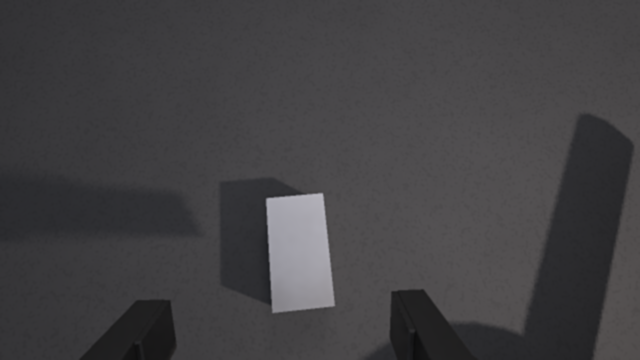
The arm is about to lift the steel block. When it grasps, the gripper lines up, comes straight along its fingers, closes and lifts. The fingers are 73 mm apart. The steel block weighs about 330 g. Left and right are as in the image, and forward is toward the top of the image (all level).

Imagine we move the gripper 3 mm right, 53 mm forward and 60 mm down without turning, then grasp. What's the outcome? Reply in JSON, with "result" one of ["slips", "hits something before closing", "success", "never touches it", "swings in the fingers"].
{"result": "success"}

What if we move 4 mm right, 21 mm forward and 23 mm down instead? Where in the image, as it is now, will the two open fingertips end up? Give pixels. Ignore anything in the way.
(213, 260) and (383, 254)

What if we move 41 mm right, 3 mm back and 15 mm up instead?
(294, 340) and (539, 329)

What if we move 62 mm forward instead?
(195, 150) and (380, 146)

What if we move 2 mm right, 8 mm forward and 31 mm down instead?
(210, 293) and (377, 287)

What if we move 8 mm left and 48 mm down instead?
(198, 308) and (349, 302)

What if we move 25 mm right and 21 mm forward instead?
(253, 257) and (454, 250)

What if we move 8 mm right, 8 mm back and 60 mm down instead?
(236, 323) and (378, 317)
